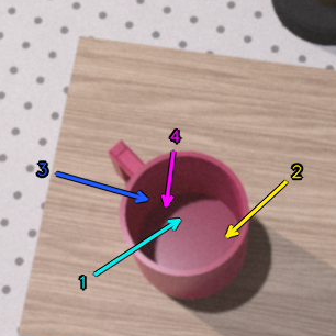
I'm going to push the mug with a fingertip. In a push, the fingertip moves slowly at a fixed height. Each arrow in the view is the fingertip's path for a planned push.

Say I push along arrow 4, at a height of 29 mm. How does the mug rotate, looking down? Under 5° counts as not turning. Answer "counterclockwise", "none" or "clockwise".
counterclockwise
